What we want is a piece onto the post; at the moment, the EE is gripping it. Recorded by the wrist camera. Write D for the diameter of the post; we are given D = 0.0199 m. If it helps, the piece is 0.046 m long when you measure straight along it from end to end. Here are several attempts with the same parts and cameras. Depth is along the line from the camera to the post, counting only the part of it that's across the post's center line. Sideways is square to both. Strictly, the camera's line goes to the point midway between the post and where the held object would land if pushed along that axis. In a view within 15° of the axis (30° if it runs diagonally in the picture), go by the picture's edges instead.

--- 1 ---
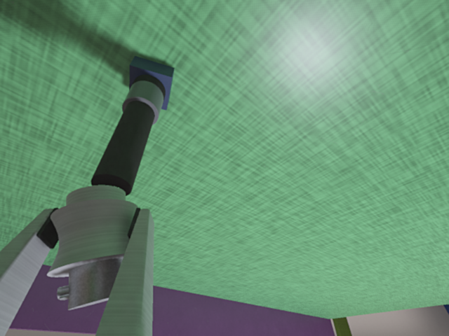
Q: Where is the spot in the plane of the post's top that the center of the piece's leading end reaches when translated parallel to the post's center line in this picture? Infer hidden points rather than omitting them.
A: (102, 185)

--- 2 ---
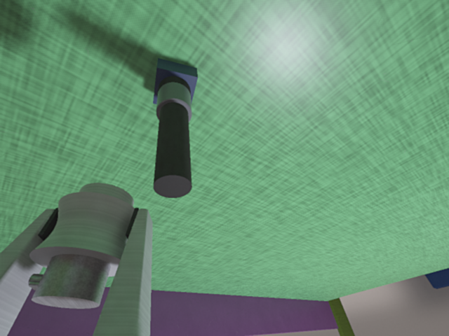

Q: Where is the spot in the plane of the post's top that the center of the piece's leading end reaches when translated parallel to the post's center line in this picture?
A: (108, 193)

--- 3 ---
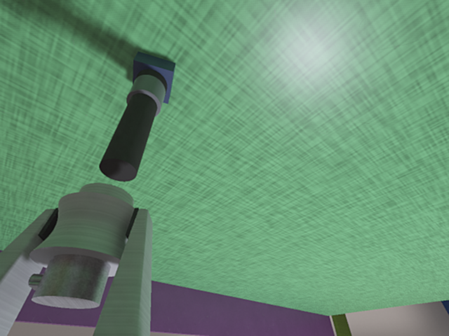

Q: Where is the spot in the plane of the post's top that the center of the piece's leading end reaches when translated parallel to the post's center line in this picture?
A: (118, 170)

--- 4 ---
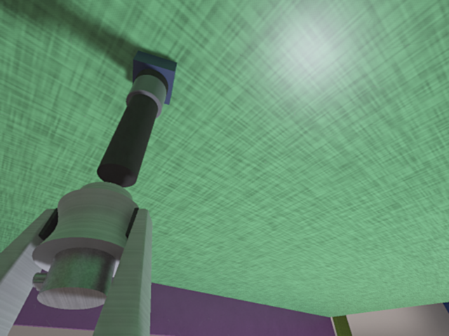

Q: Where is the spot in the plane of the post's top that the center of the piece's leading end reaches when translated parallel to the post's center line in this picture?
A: (113, 181)

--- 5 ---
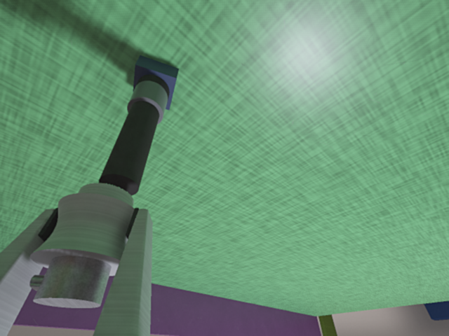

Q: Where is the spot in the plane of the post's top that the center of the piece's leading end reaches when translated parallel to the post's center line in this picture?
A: (112, 185)
